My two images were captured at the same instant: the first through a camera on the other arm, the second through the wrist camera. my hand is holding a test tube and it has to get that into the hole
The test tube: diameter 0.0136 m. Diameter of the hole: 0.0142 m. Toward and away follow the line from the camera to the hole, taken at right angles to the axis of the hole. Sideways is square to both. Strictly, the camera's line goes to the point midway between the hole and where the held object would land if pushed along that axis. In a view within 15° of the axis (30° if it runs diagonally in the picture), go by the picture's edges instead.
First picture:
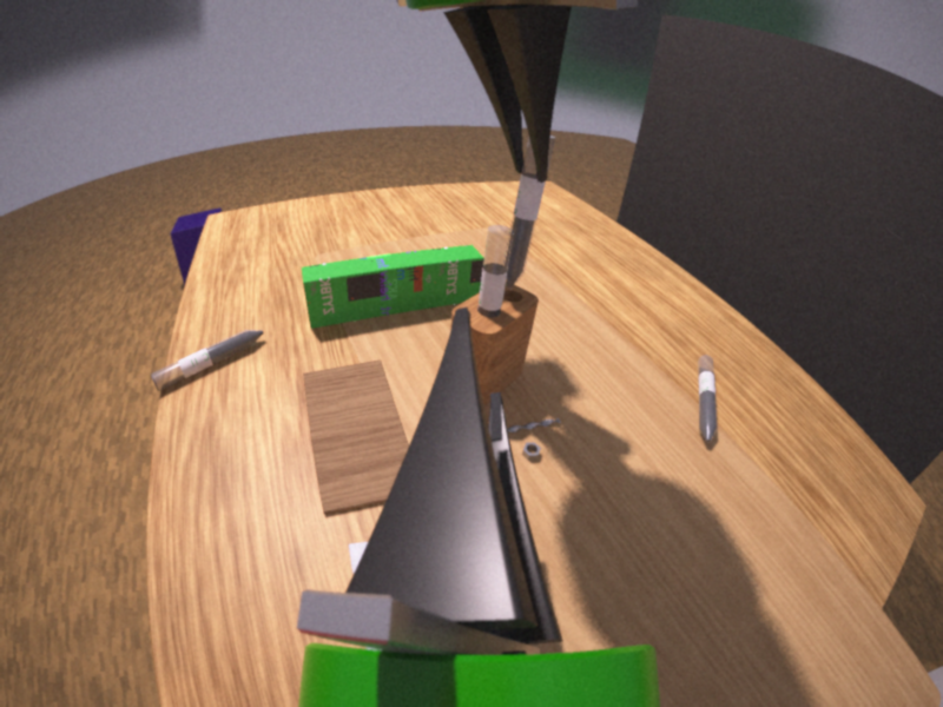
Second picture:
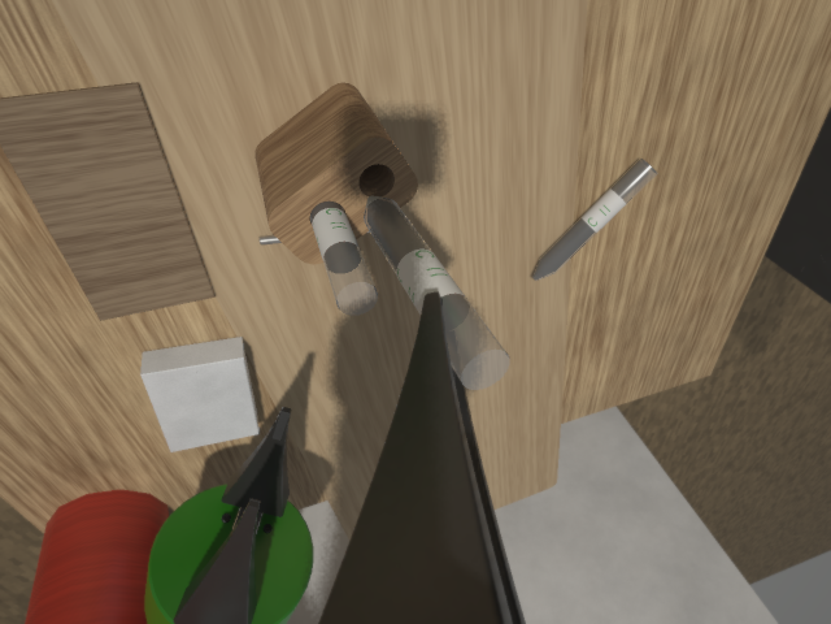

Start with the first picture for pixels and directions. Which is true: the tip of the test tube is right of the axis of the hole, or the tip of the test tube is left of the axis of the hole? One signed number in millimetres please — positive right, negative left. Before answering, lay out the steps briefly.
Tip at [509, 287], hole at [511, 296]
Gap along the axis ≈ 8.3 mm
Pushed straight in, it lands at [507, 299]
Its miss has a component of 3.8 px left
Scale that way ≈ 1.59 px/mm
Offset = 3.8 / 1.59 = 2.4 mm
So: -2.4
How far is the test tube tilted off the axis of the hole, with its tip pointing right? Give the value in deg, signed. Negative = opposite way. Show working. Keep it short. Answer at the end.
Tip at [509, 287]
50 mm back along its center line: [526, 211]
If it were straight, that would be at [521, 212]
The difference has a component of 4.3 px right
At about 1.8 px/mm, that's 4.3 / 1.8 = 2.4 mm
Its tail end leans asin(2.4 / 50) = 3° that way, so its tip points left
So: -3
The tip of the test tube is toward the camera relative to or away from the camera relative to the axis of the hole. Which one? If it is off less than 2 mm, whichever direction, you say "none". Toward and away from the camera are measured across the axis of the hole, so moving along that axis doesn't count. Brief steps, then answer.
The first picture: tip at [509, 287], hole at [511, 296]
The second picture: tip at [371, 199], hole at [376, 181]
Let g be the gap along the axis, d the offset away from the first picture's camera, and s the offset to the right in the first picture
s ≈ -2.4 mm
In the first picture it looks 4.7 mm out along the axis: 0.85 g + 0.52 d = 4.7
In the second picture it looks 5.0 mm out along the axis: 0.5 g - 0.54 d + 0.68 s = 5.0
Solving: g = 8.3 mm, d = -4.6 mm
So: Toward
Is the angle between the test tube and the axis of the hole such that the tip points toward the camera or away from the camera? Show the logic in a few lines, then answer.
Tip at [509, 287]
50 mm back along its center line: [526, 211]
If it were straight, that would be at [521, 212]
The difference has a component of 1.5 px away from the camera
At about 0.6 px/mm, that's 1.5 / 0.6 = 2.5 mm
Its tail end leans asin(2.5 / 50) = 3° that way, so its tip points toward the camera
So: Toward
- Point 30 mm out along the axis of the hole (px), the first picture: [519, 254]
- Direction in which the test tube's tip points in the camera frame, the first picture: [-0.15, 0.78, 0.61]
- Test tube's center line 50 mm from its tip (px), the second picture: [420, 272]
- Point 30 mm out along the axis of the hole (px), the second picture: [398, 221]
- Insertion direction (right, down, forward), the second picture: [-0.31, -0.63, 0.71]
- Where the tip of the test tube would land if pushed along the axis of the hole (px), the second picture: [366, 189]
